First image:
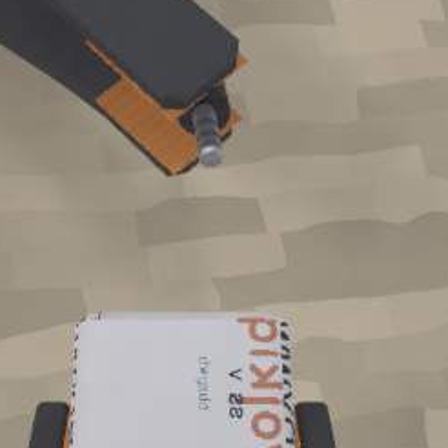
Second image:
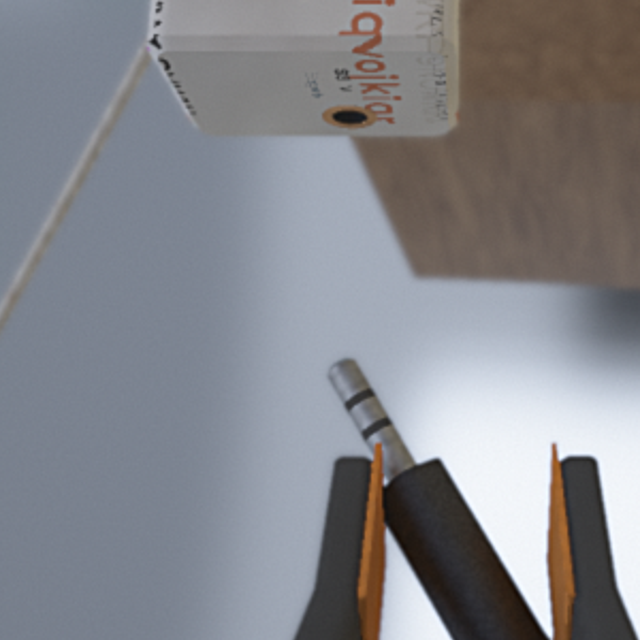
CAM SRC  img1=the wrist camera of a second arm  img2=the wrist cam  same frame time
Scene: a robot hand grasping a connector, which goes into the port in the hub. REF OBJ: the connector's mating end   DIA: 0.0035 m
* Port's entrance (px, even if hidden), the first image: [223, 359]
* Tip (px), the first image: [211, 158]
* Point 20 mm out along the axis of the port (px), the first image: [220, 215]
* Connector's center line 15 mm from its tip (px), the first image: [203, 109]
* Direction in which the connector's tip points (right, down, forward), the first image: [0.06, 0.54, -0.84]
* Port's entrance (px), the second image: [349, 117]
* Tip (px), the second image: [338, 364]
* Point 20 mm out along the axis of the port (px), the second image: [343, 286]
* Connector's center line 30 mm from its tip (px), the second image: [490, 622]
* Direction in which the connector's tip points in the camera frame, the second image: [-0.53, -0.79, 0.32]
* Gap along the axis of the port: 28.7 mm
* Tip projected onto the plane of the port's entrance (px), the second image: [348, 113]
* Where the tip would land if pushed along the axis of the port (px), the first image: [214, 359]
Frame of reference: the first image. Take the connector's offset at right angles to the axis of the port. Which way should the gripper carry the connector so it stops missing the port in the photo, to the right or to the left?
It should carry it to the right.
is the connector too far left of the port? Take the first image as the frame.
yes
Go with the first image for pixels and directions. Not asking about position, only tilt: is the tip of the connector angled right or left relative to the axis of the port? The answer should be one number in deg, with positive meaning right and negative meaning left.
5
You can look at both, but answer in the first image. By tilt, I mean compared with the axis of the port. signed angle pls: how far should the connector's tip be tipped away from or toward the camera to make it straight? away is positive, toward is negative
+31°
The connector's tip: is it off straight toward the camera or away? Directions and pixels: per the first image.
Toward, by 31°.
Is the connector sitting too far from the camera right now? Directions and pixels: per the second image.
No
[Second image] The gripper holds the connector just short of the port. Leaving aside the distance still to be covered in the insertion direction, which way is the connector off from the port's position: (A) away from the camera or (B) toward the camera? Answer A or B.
B
